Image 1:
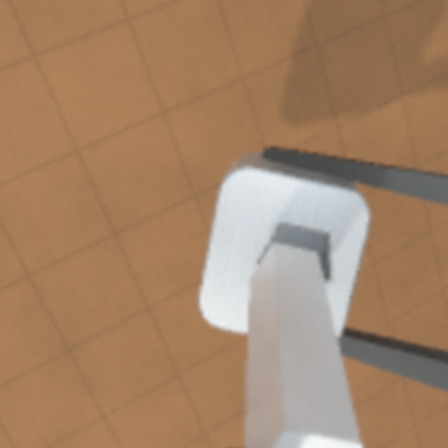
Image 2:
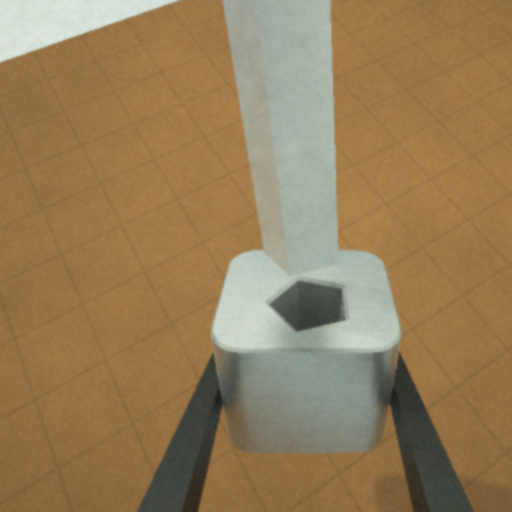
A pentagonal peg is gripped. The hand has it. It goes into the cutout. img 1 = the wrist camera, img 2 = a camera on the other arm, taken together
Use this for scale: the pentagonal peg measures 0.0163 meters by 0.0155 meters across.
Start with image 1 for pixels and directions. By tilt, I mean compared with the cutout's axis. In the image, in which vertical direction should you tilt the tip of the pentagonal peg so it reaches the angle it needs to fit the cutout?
Down
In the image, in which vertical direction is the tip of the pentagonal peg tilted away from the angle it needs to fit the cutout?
Up
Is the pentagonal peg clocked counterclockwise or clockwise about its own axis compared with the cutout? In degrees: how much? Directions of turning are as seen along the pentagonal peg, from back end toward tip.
2° clockwise
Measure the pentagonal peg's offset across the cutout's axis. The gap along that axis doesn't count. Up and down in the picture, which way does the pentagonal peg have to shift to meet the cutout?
Up
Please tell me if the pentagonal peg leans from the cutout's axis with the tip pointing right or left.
Left
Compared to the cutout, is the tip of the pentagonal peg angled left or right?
Left.
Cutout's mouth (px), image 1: (297, 260)
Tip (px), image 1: (287, 276)
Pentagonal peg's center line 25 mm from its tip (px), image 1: (292, 318)
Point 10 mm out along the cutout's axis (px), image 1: (298, 271)
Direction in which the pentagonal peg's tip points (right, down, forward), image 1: [-0.10, -0.37, 0.92]
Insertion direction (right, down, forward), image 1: [-0.07, -0.29, 0.95]
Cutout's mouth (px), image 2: (310, 301)
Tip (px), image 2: (304, 251)
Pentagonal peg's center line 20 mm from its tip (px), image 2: (296, 162)
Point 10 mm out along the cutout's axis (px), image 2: (310, 264)
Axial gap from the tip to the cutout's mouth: 11.9 mm
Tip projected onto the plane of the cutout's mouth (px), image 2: (304, 295)
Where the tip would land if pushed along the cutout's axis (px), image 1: (288, 264)
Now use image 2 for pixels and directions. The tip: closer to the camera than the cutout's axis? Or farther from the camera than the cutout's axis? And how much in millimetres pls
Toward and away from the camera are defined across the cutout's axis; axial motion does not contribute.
2.1 mm farther
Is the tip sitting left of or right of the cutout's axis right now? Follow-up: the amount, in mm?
1.3 mm left
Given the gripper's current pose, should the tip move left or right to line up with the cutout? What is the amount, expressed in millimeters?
1.3 mm right
